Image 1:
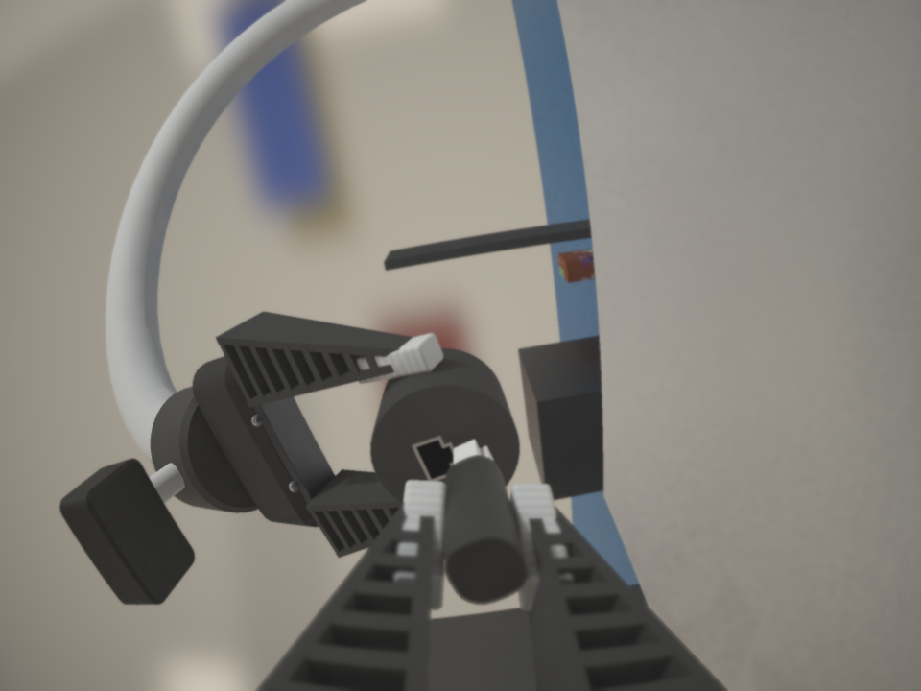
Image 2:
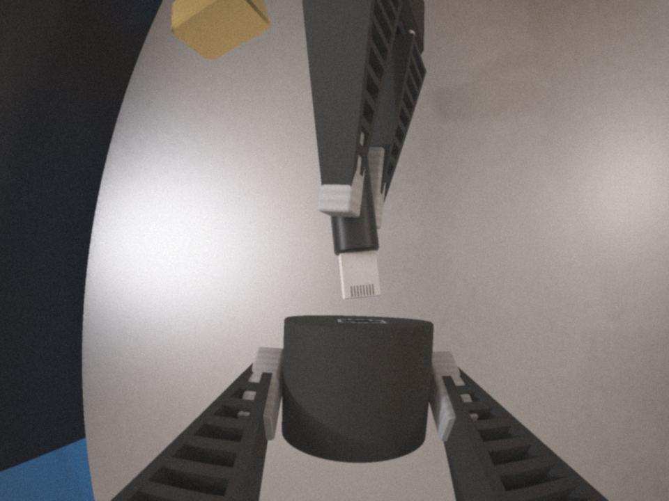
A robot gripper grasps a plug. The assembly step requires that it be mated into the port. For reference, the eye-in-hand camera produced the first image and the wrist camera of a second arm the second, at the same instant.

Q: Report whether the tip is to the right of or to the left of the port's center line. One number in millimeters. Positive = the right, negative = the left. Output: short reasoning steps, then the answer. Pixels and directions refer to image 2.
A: Tip at x=361, y=297, port at x=361, y=321
Gap along the axis ≈ 6.9 mm
Pushed straight in, it lands at x=360, y=318
Its miss has a component of 1.1 px to the left
Scale that way ≈ 3.2 px/mm
Offset = 1.1 / 3.2 = 0.3 mm
Final answer: -0.3
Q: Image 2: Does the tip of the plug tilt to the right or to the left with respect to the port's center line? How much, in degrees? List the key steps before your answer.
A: Tip at x=361, y=297
20 mm back along its center line: x=355, y=237
If it were straight, that would be at x=363, y=237
The difference has a component of 8.2 px to the left
At about 3.0 px/mm, that's 8.2 / 3.0 = 2.7 mm
Its back end leans asin(2.7 / 20) = 8° that way, so its tip points to the right
Final answer: 8° right
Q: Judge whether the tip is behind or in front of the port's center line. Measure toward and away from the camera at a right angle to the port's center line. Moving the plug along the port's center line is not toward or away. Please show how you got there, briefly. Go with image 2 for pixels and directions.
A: Image 2: tip at x=361, y=297, port at x=361, y=321
Image 1: tip at x=472, y=460, port at x=434, y=459
Let g be the gap along the axis, d the offset away from image 2's camera, and s the offset to the right in image 2
s ≈ -0.3 mm
In image 2 it looks 7.8 mm out along the axis: 1.0 g + 0.08 d = 7.8
In image 1 it looks 10.8 mm across the axis (right is positive): 0.96 d + 0.28 s = 10.8
Solving: g = 6.9 mm, d = 11.3 mm
Final answer: Behind
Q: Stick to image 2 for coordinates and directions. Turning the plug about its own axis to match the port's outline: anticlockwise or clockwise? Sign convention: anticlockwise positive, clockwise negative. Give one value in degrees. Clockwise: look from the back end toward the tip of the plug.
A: -4
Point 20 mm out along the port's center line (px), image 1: x=435, y=496
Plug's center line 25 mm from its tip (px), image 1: x=477, y=498
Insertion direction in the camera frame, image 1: [-0.05, -0.28, 0.96]
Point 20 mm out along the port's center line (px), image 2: x=363, y=254
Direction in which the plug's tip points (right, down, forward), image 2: [0.10, 0.99, -0.14]
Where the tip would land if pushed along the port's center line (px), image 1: x=470, y=449
